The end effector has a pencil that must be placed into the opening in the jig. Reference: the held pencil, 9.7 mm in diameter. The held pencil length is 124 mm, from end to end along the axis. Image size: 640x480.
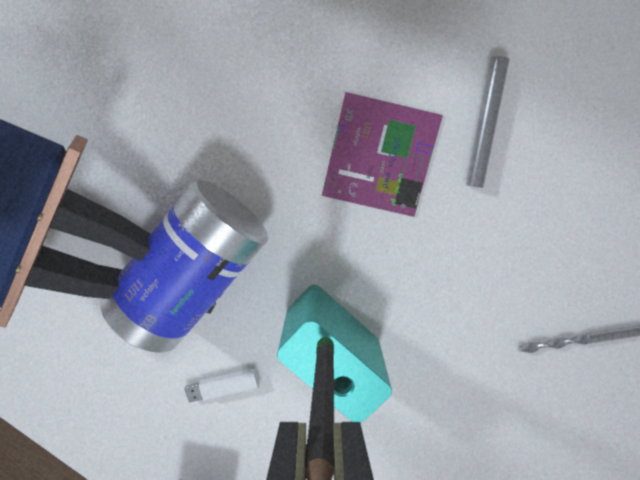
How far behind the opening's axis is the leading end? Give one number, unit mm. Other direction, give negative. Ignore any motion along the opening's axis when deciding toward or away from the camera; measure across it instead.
-30

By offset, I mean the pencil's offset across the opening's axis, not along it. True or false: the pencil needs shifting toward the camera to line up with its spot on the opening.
False

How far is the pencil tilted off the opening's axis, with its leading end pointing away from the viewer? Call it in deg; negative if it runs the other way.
8

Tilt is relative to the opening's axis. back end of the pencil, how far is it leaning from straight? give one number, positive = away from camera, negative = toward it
-8°
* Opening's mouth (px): (342, 386)
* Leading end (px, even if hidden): (325, 345)
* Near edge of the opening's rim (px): (342, 377)
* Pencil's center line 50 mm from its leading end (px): (323, 383)
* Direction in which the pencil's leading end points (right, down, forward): [0.03, -0.10, 0.99]
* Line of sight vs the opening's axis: 31 degrees
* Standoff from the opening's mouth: 8 mm
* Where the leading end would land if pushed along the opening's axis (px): (325, 338)
